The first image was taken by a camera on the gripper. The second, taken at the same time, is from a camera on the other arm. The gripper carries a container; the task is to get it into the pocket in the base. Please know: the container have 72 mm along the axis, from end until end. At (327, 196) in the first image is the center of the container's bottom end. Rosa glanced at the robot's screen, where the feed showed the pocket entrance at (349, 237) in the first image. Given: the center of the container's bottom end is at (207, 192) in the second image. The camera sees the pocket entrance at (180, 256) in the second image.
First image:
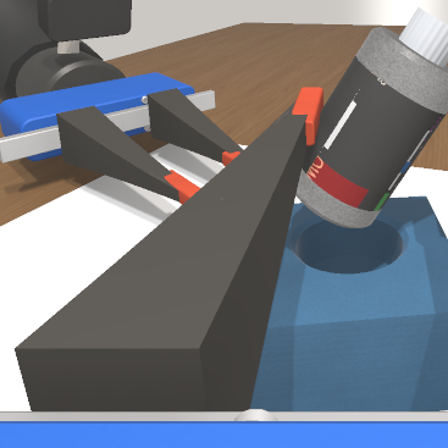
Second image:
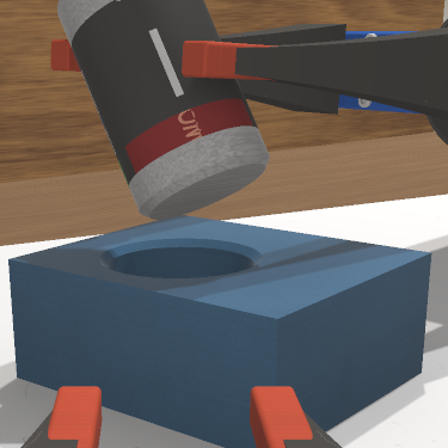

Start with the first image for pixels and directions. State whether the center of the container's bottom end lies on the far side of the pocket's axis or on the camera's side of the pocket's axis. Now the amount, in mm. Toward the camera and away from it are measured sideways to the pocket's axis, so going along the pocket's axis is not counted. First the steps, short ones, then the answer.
The first image: bottom at (327, 196), pocket at (349, 237)
The second image: bottom at (207, 192), pocket at (180, 256)
Let g be the gap along the axis, d the offset away from the first image's camera, and s the offset to the right in the first image
s ≈ -7.6 mm
In the first image it looks 13.9 mm out along the axis: 0.86 g + 0.51 d + 0.01 s = 13.9
In the second image it looks 16.1 mm out along the axis: 0.97 g - 0.18 d + 0.16 s = 16.1
Solving: g = 17.5 mm, d = -2.1 mm
=> camera's side, 2.1 mm
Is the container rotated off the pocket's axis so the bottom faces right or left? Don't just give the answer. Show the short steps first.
Bottom at (327, 196)
50 mm back along its center line: (404, 78)
If it were straight, that would be at (324, 56)
The difference has a component of 79.5 px right
At about 3.02 px/mm, that's 79.5 / 3.02 = 26.3 mm
Its back end leans asin(26.3 / 50) = 32° that way, so its bottom points left
=> left
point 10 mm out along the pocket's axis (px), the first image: (349, 212)
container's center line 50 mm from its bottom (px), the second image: (133, 15)
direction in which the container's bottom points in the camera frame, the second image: [0.38, 0.92, -0.07]
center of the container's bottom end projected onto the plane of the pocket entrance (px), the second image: (207, 259)
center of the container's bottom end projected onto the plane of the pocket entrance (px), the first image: (328, 241)
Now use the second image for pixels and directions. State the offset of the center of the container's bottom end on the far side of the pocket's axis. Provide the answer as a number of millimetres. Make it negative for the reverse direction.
-3.5
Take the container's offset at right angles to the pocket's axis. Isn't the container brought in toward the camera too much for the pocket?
Yes
